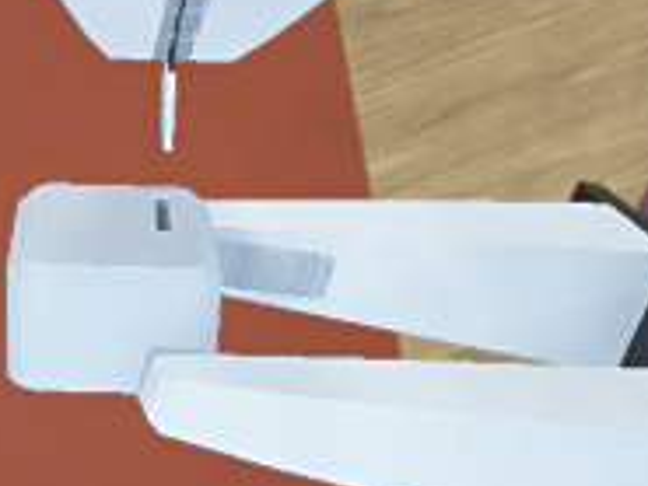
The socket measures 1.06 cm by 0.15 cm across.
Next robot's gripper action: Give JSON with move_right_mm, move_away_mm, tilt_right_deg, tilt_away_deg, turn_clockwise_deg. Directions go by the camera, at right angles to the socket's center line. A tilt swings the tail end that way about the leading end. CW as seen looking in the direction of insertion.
{"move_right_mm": 0.0, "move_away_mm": 0.0, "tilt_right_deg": 0, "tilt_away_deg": 0, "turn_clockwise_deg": 0}
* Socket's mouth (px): x=162, y=212
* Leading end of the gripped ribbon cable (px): x=166, y=136
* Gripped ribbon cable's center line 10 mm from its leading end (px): x=170, y=60
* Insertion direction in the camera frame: [-0.02, 0.92, 0.38]
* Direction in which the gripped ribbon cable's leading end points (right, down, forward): [-0.02, 0.92, 0.38]
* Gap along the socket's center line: 10.6 mm
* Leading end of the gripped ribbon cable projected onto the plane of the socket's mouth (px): x=162, y=212
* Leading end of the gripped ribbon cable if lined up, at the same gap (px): x=166, y=136
